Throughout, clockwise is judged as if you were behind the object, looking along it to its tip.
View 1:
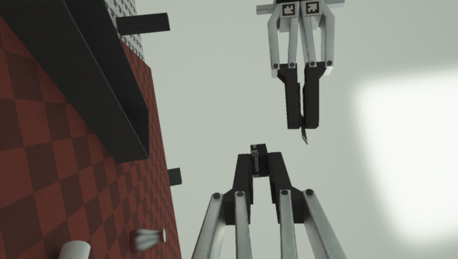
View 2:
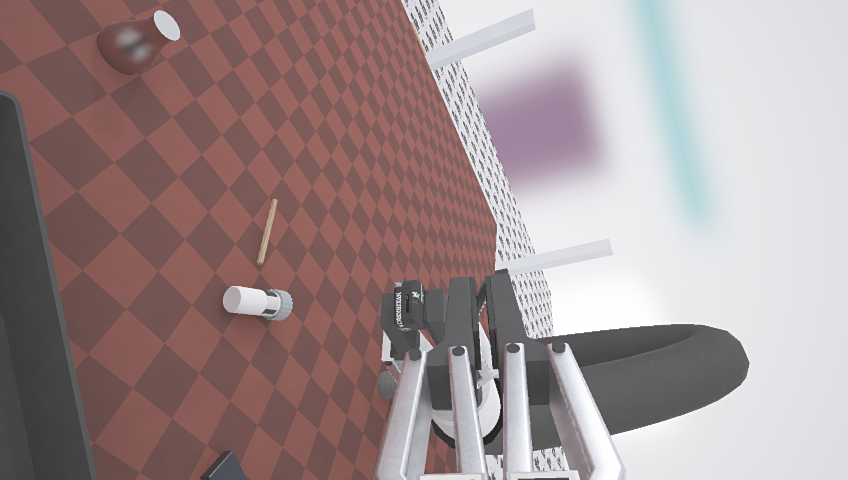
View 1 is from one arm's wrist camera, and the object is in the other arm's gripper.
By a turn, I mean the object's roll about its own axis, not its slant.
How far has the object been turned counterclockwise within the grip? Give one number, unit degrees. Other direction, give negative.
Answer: -31

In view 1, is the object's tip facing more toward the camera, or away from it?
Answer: toward

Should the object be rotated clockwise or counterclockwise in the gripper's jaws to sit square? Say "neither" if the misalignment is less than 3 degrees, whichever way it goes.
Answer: counterclockwise
